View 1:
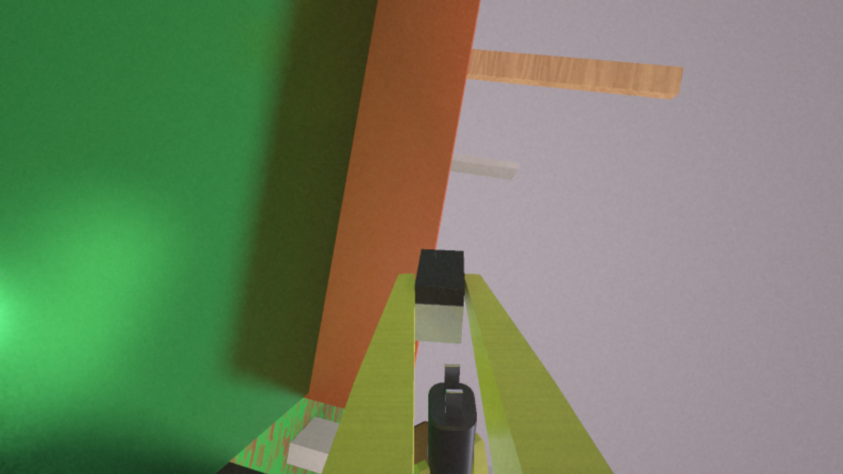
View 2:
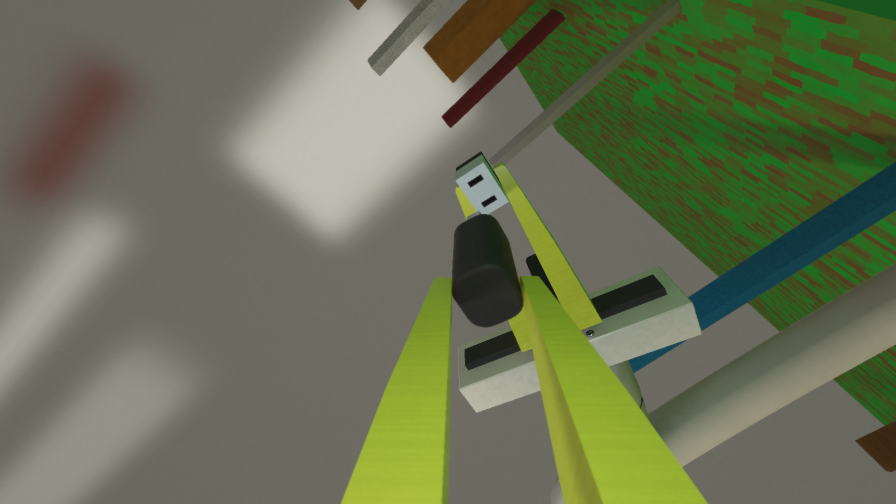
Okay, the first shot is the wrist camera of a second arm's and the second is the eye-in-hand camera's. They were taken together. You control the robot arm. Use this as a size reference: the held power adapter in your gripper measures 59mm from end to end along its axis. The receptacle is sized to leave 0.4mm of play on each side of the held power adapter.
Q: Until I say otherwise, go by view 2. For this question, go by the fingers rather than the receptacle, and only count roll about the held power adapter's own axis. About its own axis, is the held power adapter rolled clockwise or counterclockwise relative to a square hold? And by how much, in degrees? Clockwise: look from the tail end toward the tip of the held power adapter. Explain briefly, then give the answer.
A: Across its tip, its midline runs from (474, 228) to (486, 222)
Square in the fingers, that would run from (473, 225) to (487, 225)
So it's rolled about 29° counterclockwise
Answer: counterclockwise, 29°

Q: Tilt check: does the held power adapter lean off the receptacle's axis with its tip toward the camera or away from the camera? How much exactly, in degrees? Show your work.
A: Tip at (480, 225)
50 mm back along its center line: (486, 284)
If it were straight, that would be at (487, 284)
The difference has a component of 0.4 px toward the camera
At about 2.47 px/mm, that's 0.4 / 2.47 = 0.2 mm
Its tail end leans asin(0.2 / 50) = 0° that way
Answer: 0°

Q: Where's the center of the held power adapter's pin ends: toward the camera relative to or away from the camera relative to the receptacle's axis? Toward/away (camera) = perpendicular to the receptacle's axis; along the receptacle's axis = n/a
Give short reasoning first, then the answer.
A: View 2: tip at (480, 225), receptacle at (482, 191)
View 1: tip at (453, 377), receptacle at (439, 319)
Let g be the gap along the axis, d the offset away from view 2's camera, and s the offset to the right in view 2
s ≈ -3.2 mm
In view 2 it looks 15.2 mm out along the axis: 0.32 g + 0.95 d + 0.02 s = 15.2
In view 1 it looks 21.8 mm out along the axis: 0.76 g + 0.59 d + 0.25 s = 21.8
Solving: g = 23.4 mm, d = 8.2 mm
Answer: away
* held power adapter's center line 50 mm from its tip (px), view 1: (449, 454)
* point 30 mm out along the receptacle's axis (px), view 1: (437, 375)
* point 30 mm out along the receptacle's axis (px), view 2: (486, 213)
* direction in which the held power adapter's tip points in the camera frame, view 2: [0.05, -0.46, 0.89]
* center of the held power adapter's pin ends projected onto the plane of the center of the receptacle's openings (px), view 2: (478, 207)
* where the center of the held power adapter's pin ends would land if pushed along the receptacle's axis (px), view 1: (456, 331)
